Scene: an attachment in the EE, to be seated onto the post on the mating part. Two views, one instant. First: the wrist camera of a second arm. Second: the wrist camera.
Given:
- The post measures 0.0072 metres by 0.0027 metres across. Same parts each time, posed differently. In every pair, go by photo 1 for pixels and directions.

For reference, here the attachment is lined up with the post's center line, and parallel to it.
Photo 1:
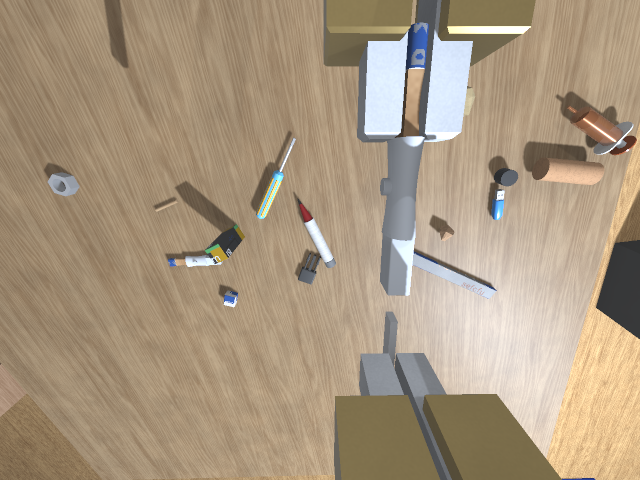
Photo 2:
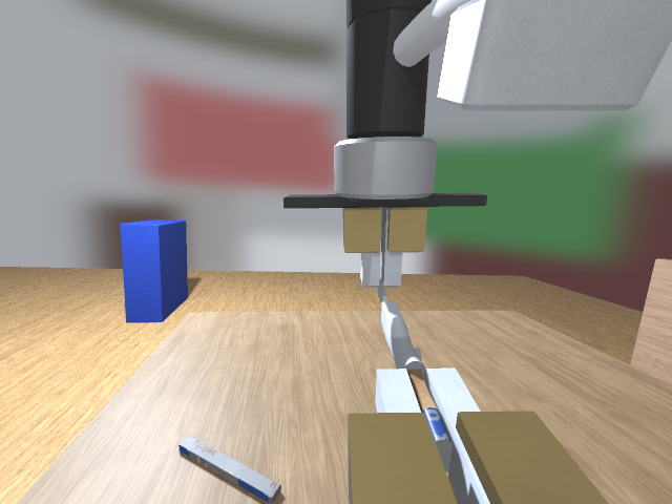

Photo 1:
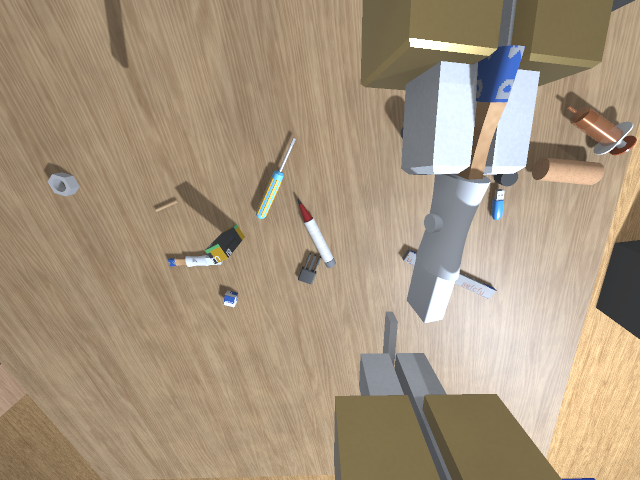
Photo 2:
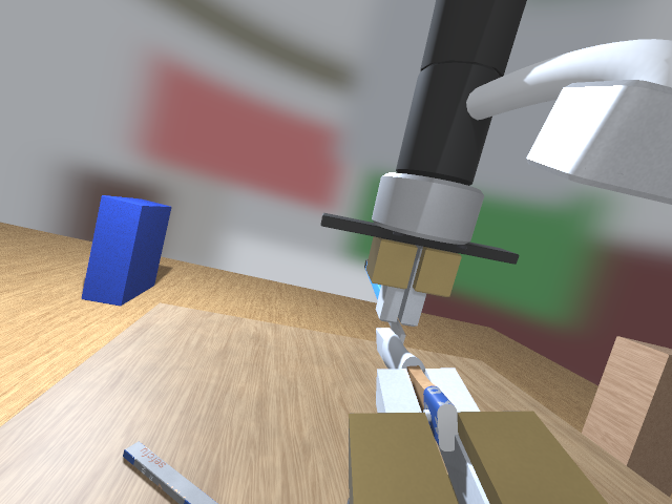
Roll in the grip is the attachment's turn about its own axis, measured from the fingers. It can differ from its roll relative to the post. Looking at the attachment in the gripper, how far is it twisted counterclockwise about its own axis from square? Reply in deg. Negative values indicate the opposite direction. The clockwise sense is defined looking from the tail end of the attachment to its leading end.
2
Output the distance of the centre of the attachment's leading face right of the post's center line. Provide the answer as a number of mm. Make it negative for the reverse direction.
11
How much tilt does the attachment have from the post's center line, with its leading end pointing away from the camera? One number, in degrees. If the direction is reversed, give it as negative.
13
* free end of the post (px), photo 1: (391, 316)
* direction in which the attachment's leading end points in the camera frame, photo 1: [-0.01, 0.87, 0.50]

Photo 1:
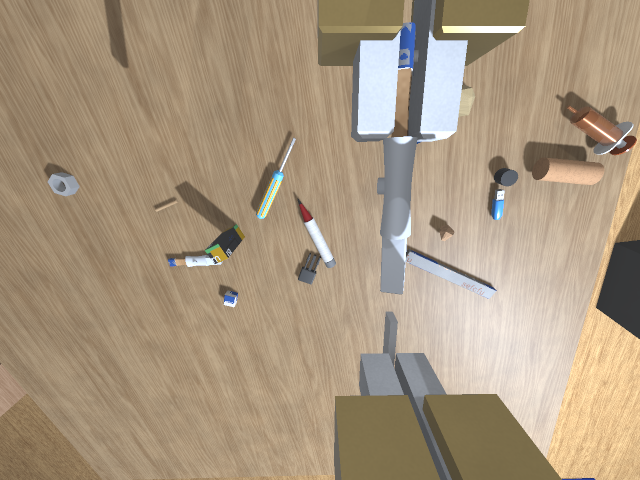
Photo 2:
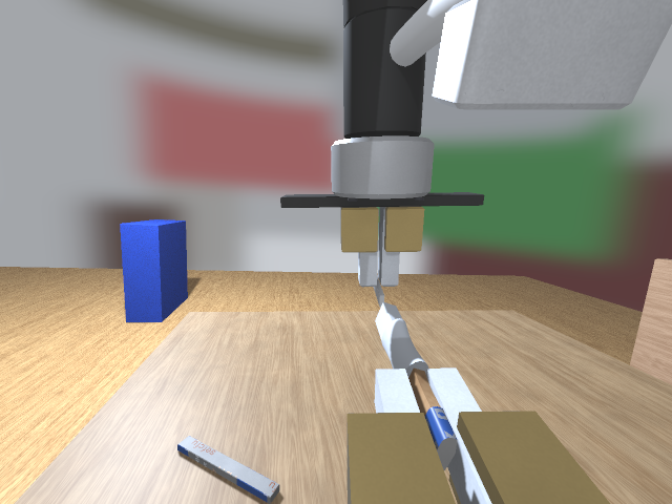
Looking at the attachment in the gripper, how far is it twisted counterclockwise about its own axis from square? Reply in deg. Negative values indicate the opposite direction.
-20
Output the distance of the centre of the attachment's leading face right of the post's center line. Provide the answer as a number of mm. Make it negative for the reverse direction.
0
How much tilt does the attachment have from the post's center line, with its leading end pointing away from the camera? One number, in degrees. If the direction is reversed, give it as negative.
2
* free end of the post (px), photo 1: (391, 316)
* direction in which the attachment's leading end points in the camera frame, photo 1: [0.03, 0.96, 0.29]

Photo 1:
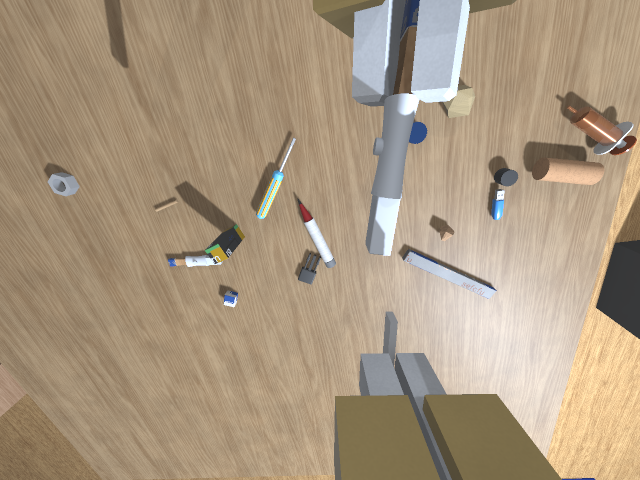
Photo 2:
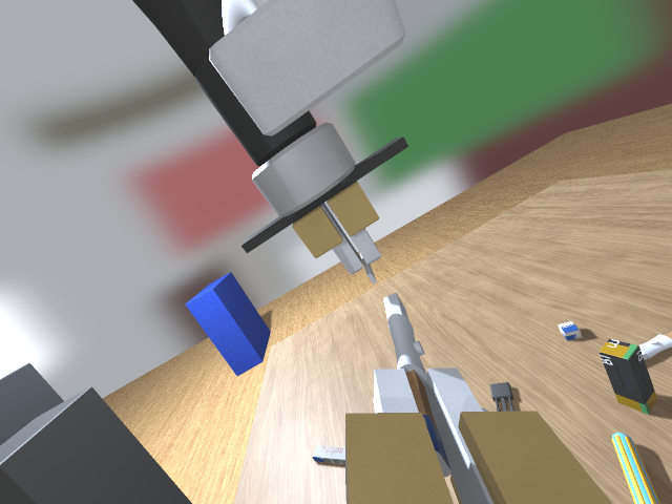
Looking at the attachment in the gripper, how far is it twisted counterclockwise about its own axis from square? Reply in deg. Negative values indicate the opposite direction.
29
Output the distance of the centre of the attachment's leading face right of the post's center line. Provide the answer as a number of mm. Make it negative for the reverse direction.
-7
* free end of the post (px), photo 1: (391, 316)
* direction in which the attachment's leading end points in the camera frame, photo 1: [-0.09, 0.95, 0.28]
